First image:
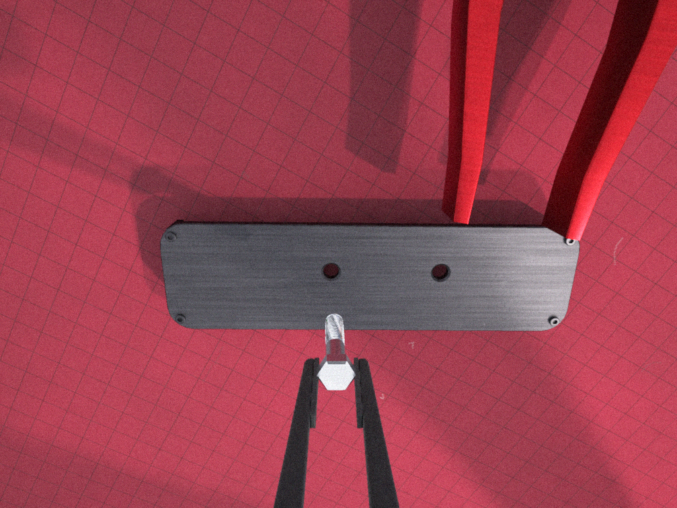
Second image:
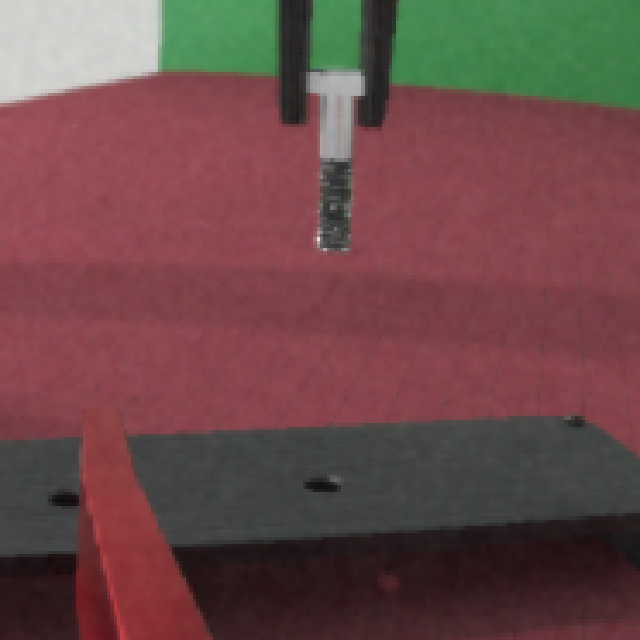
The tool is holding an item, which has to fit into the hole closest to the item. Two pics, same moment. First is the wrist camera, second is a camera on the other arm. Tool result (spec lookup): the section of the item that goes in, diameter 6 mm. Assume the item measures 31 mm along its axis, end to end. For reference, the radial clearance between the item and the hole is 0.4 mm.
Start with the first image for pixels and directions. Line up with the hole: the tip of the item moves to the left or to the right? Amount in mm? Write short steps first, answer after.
Tip at [334, 321], hole at [331, 272]
Gap along the axis ≈ 44.1 mm
Pushed straight in, it lands at [333, 272]
Its miss has a component of 2.5 px to the right
Scale that way ≈ 2.34 px/mm
Offset = 2.5 / 2.34 = 1.1 mm
Answer: 1.1 mm left
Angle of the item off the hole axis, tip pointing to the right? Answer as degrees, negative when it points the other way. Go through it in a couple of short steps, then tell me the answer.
Tip at [334, 321]
30 mm back along its center line: [336, 374]
If it were straight, that would be at [334, 373]
The difference has a component of 1.5 px to the right
At about 3.66 px/mm, that's 1.5 / 3.66 = 0.4 mm
Its rear end leans asin(0.4 / 30) = 1° that way, so its tip points to the left
Answer: -1
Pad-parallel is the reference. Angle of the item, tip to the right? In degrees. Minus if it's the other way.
-1
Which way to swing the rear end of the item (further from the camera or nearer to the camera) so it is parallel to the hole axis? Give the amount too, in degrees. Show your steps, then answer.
If it were straight, the item would be seen about 28° from end-on
It's seen about 29° from end-on
Its rear end leans 29 - 28 = 1° further from the camera, so its tip points nearer to the camera
Answer: 1° nearer
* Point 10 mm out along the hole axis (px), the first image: [331, 281]
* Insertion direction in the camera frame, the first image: [-0.01, -0.34, 0.94]
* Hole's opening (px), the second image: [322, 482]
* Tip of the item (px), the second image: [333, 249]
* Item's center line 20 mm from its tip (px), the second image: [337, 134]
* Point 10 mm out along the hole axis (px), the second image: [326, 432]
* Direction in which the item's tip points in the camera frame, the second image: [0.01, 0.93, 0.36]
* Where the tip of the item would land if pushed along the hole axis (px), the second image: [317, 483]
